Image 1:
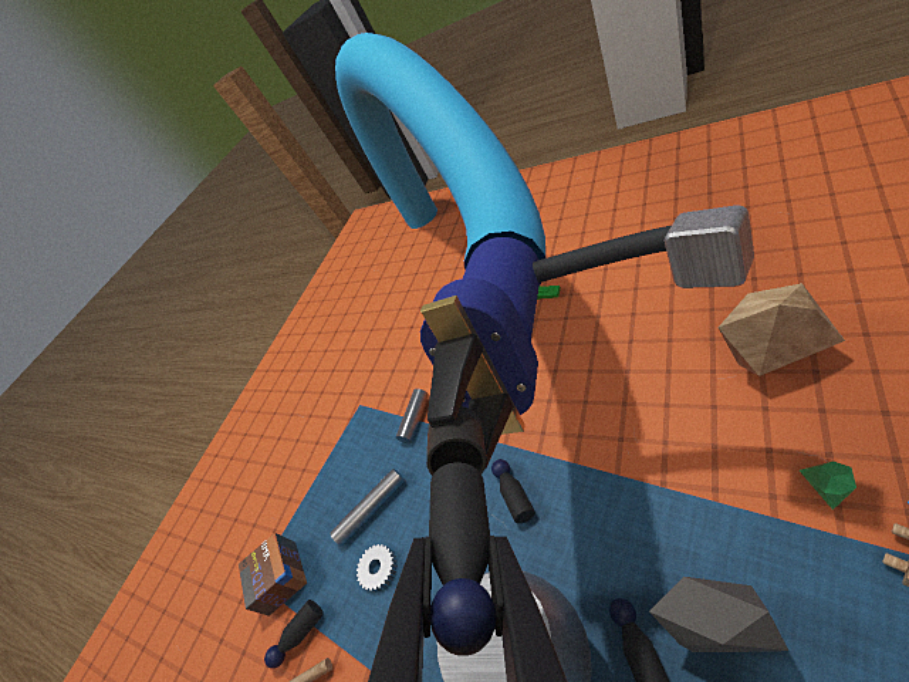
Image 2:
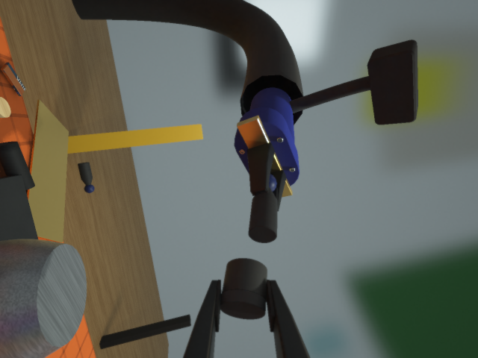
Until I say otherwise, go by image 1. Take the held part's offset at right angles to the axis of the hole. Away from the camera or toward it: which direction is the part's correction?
Away from the camera.
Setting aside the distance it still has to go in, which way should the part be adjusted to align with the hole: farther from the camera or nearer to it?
Farther
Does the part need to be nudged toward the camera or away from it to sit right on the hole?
Away from it
